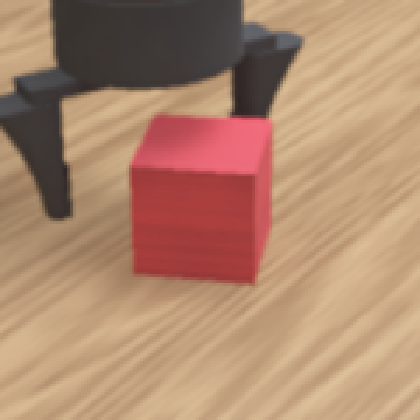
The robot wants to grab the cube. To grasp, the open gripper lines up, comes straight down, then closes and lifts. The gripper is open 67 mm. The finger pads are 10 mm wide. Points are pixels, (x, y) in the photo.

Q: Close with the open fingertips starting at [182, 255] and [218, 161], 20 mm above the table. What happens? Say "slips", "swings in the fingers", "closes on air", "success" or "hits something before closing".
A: success
